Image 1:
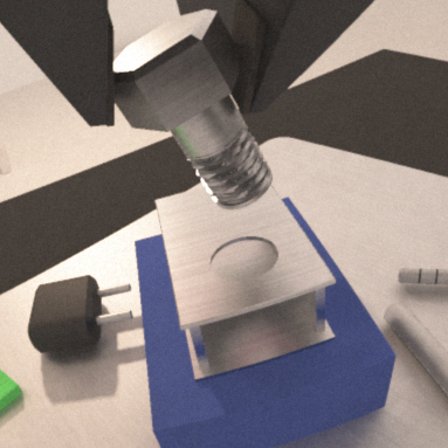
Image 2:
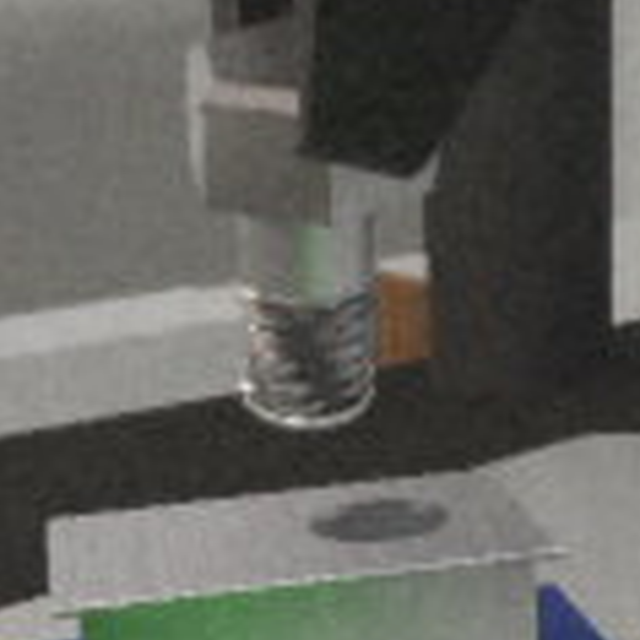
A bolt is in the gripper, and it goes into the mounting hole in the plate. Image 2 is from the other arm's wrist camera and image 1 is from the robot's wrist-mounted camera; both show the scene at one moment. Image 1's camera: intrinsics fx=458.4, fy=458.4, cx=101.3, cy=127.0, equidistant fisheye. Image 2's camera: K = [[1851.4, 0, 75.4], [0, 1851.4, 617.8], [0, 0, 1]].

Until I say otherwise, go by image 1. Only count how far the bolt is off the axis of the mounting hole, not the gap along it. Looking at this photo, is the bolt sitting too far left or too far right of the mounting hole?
It's sitting too far right.
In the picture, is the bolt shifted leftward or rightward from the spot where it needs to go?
It's shifted rightward.
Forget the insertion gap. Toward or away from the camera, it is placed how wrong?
Too far away from the camera
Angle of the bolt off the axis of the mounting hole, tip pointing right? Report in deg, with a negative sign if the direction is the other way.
16
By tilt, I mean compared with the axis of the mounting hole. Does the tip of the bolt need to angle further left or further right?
Further left
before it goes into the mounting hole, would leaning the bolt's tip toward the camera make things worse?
no
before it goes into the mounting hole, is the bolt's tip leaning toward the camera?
no
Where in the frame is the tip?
(244, 188)
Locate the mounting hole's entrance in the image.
(244, 257)
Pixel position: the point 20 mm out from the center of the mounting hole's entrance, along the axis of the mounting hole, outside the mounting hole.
(234, 203)
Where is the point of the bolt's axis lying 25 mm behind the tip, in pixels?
(206, 123)
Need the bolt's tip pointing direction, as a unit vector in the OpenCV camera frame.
[0.55, 0.77, 0.31]
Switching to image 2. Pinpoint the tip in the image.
(307, 397)
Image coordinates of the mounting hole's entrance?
(377, 520)
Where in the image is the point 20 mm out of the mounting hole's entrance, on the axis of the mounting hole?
(370, 390)
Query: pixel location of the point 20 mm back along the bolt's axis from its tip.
(308, 275)
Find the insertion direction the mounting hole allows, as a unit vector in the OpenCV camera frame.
[0.11, 0.94, 0.33]
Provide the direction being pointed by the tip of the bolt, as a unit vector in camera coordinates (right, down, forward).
[0.07, 0.80, 0.59]
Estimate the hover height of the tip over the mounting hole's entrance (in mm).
18.9 mm
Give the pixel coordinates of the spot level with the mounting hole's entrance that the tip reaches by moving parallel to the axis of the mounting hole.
(316, 517)
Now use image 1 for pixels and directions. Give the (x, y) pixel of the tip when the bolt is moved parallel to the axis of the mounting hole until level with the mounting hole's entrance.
(252, 237)
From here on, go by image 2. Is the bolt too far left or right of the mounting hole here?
left
